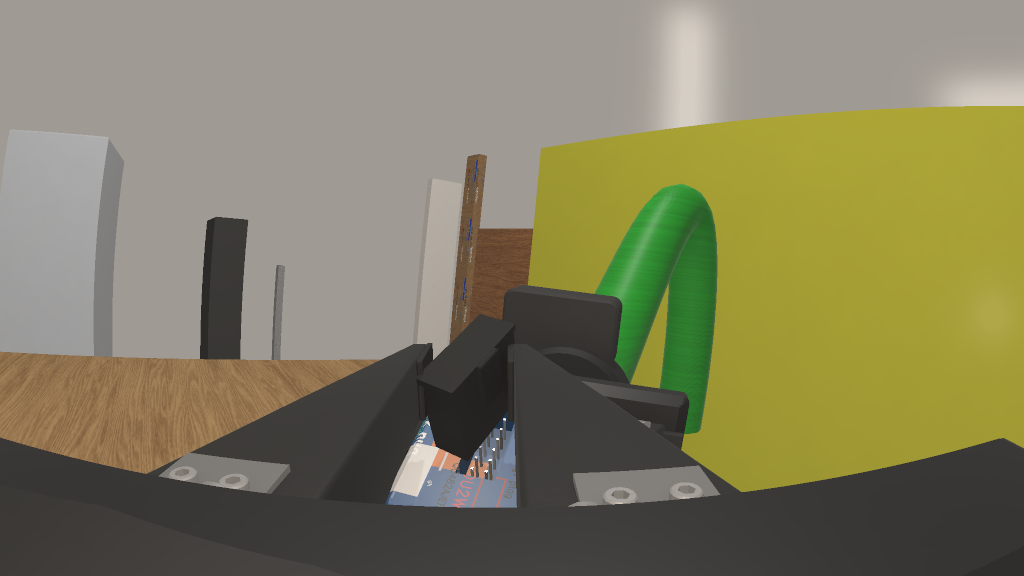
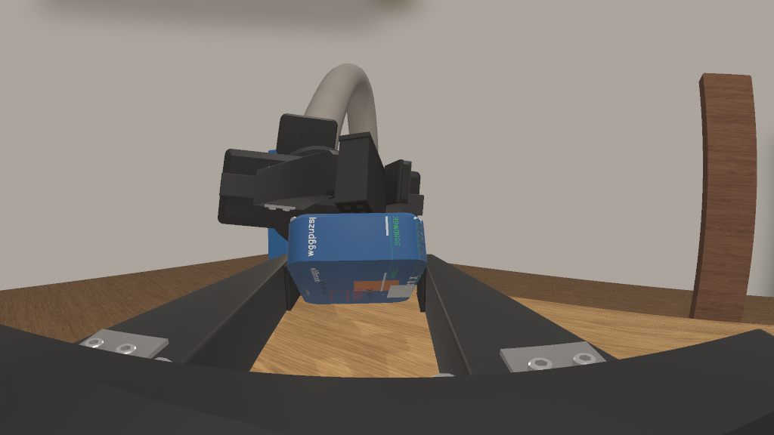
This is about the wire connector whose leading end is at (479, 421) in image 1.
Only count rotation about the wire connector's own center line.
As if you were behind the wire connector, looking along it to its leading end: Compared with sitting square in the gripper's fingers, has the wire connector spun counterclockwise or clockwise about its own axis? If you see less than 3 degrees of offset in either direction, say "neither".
Clockwise
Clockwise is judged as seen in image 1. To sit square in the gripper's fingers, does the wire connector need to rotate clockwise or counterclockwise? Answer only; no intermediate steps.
Counterclockwise
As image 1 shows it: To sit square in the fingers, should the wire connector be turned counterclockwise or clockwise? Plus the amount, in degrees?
Counterclockwise, 30.8 degrees
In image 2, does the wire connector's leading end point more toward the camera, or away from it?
Toward
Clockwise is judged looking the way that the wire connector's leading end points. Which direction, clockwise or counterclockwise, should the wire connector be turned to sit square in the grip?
Counterclockwise
